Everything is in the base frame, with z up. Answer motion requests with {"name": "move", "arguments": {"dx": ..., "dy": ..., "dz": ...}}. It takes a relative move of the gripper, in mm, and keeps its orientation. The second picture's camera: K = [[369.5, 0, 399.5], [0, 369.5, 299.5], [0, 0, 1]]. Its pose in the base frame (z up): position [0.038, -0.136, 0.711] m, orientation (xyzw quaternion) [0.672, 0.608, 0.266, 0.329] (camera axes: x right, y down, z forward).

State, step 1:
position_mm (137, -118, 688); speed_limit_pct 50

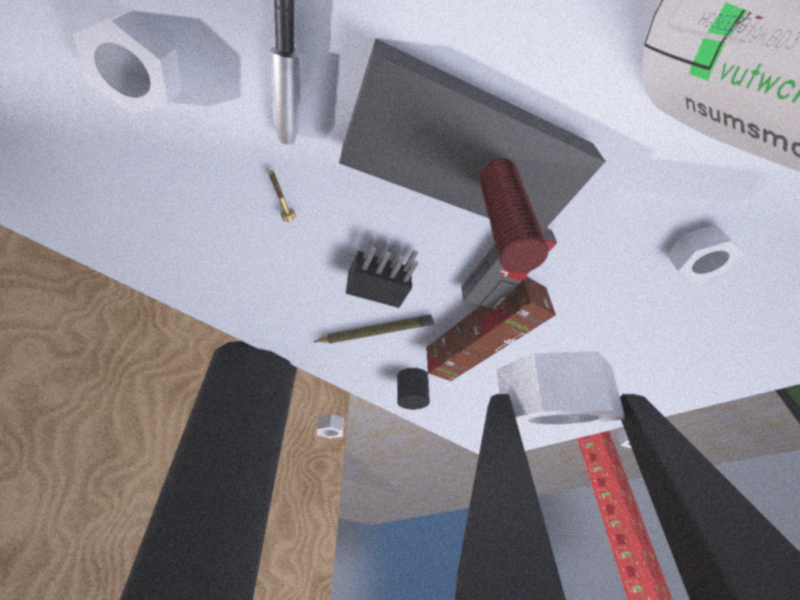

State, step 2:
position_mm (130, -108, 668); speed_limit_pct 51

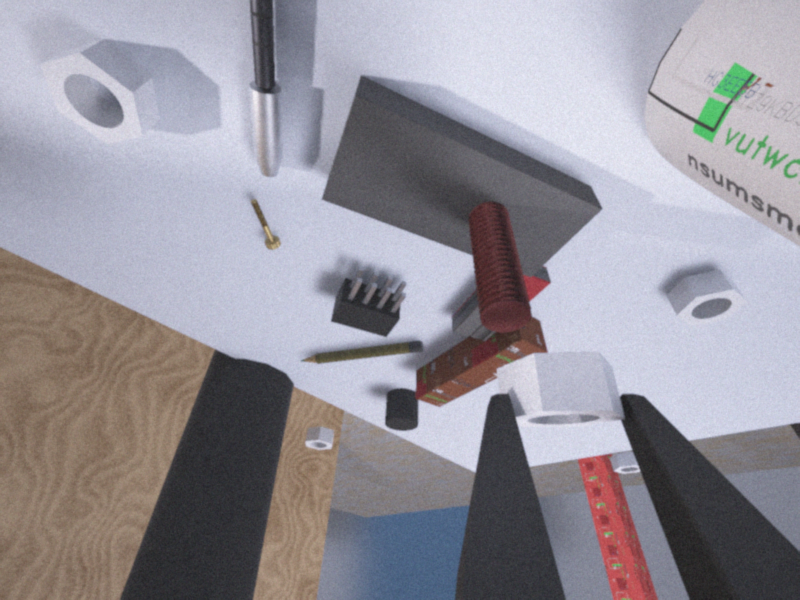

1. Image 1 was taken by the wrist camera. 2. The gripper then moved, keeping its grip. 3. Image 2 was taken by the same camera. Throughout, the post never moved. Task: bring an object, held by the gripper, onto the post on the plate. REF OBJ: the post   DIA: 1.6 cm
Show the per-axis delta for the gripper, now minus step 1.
(-7, 10, -20)
